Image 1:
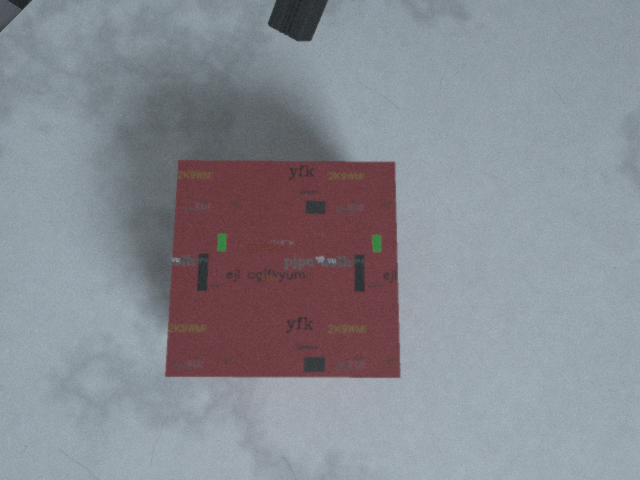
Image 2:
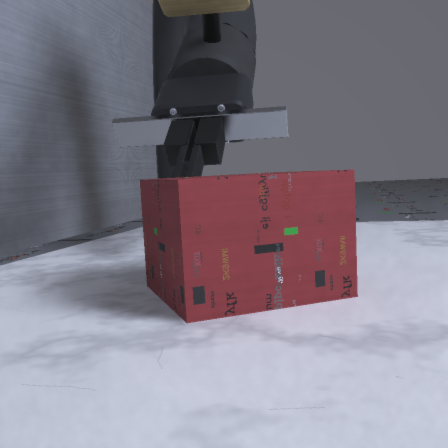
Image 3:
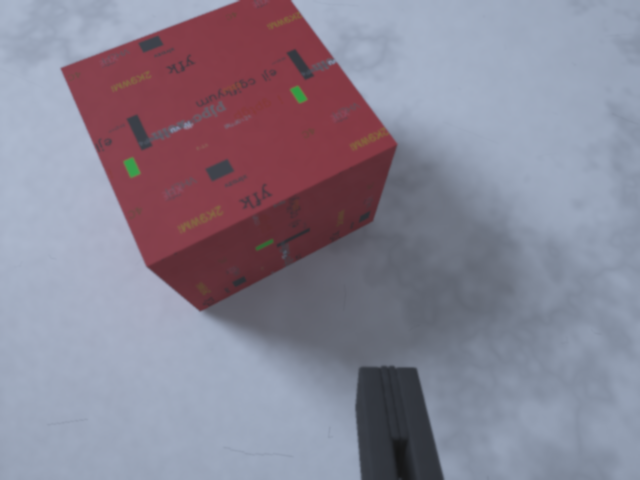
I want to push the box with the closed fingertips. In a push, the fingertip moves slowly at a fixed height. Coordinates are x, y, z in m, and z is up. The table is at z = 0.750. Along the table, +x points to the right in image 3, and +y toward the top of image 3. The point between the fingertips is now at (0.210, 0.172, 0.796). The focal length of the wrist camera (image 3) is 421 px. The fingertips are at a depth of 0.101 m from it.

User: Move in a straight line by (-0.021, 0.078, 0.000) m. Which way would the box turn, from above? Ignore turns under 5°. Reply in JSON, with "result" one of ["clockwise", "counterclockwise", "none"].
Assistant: {"result": "counterclockwise"}
